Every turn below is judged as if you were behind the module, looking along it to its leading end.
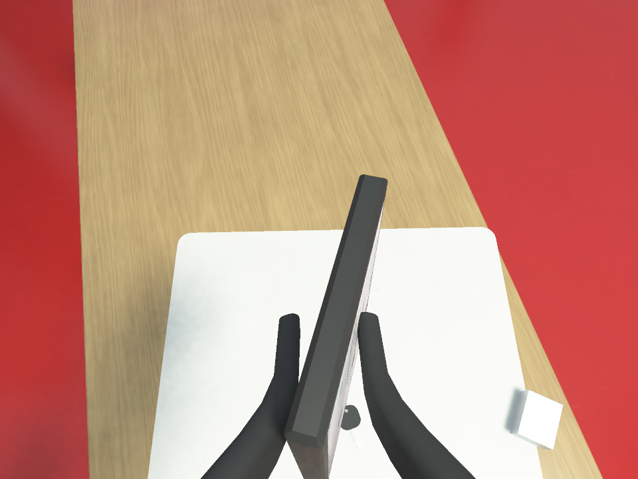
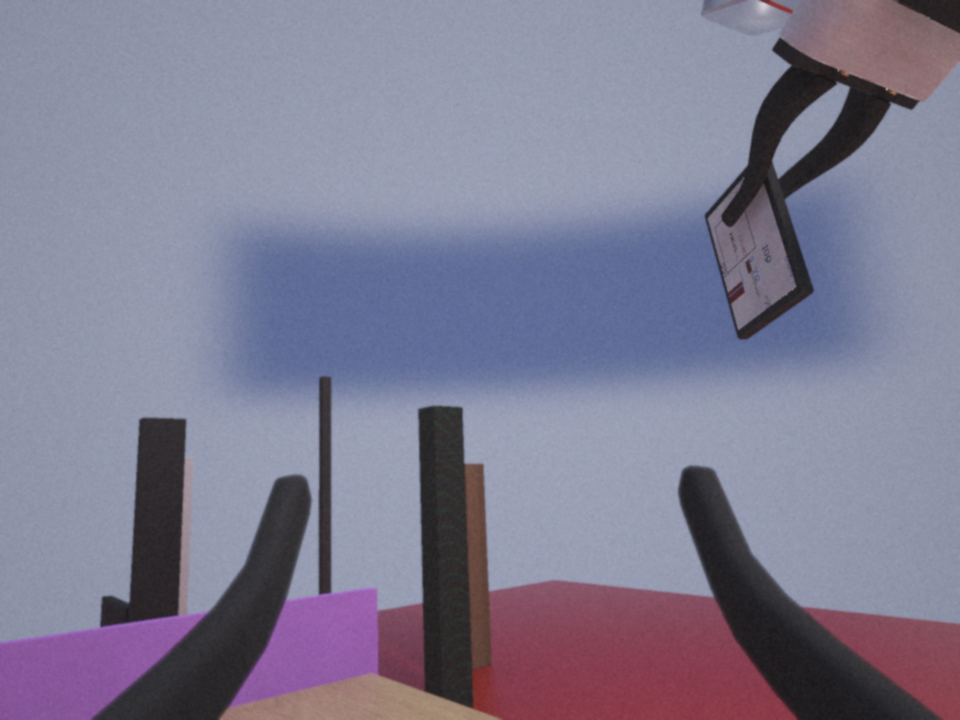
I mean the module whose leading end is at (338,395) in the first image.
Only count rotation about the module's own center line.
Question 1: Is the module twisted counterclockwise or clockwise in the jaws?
Clockwise

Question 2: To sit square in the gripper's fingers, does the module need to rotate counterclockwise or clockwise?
Counterclockwise
